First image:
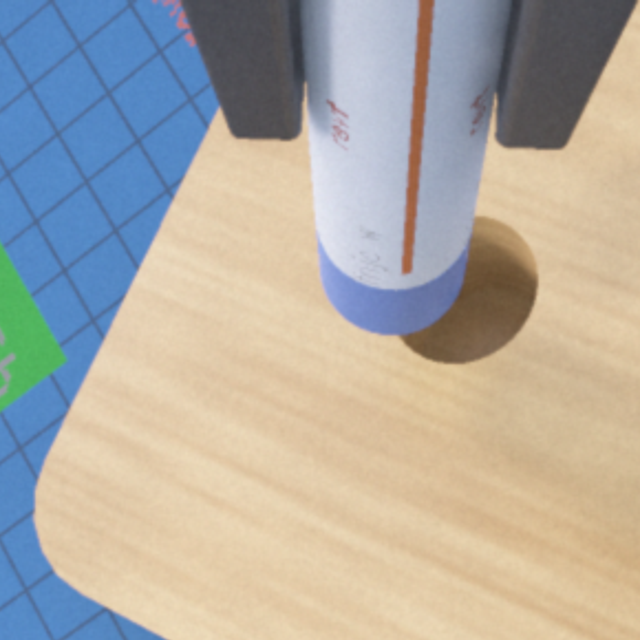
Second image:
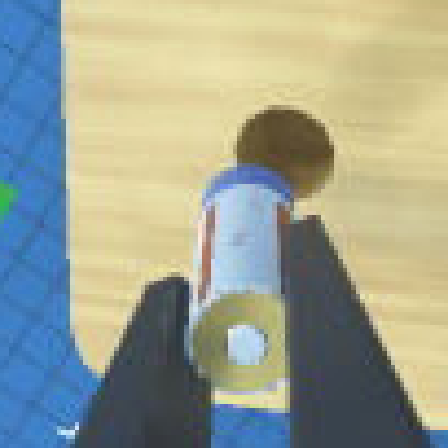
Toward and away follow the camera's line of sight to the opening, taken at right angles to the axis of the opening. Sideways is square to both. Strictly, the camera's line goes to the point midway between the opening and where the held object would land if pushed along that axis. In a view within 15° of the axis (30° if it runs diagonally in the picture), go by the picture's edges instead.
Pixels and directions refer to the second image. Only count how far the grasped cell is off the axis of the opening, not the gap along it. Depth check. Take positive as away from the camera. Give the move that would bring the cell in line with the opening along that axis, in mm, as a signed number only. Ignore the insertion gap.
-5
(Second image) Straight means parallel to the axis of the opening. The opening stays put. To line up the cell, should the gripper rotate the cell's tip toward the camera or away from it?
Rotate the tip 12° toward the camera.
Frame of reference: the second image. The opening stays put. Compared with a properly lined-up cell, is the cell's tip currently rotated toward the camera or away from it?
The tip is rotated 12° away from the camera.
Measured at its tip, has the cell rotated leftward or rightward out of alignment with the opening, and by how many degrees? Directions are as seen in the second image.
Leftward, 9°
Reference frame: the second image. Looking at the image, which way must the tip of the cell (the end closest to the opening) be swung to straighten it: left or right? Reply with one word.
right
